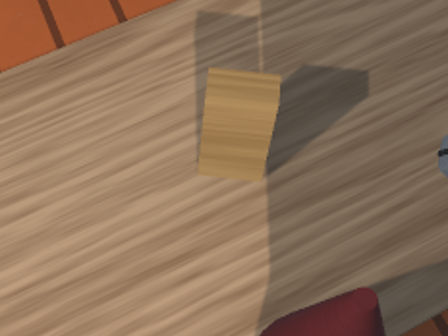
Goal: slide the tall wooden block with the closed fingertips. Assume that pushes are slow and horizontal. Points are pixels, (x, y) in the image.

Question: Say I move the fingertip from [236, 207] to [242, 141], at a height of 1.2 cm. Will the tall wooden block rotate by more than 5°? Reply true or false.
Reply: true
